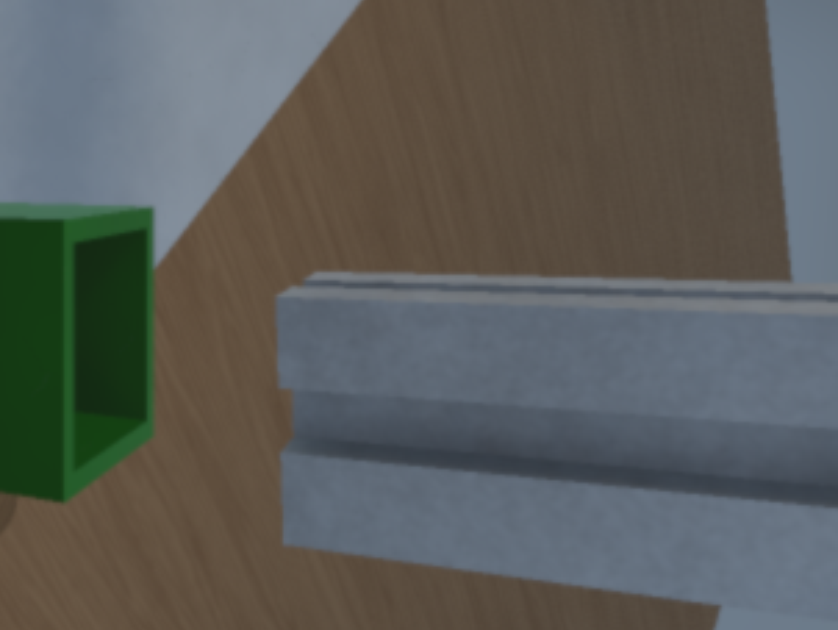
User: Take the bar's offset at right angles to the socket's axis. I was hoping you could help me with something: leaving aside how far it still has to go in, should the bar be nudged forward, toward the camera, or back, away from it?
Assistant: back

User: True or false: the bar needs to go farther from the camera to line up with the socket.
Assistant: True

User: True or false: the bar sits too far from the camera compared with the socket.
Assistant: False

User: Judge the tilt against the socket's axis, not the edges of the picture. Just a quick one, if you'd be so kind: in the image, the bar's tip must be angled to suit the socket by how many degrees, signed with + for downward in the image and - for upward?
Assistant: -1.9°

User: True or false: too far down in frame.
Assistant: True
